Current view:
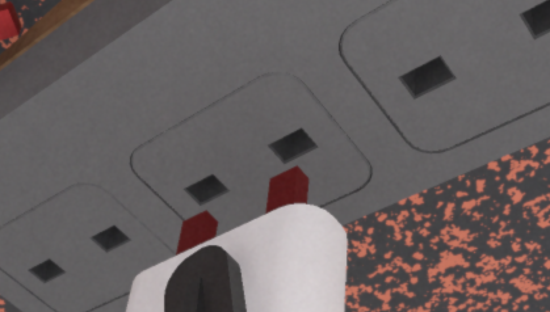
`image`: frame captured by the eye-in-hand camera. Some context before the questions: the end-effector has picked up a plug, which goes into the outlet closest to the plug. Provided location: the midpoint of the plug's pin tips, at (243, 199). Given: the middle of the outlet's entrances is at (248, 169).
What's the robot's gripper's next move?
It's lined up and straight, so push it straight in.
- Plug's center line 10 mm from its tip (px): (238, 235)
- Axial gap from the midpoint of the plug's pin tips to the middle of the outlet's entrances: 9 mm
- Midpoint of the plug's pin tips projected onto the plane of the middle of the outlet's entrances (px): (248, 169)
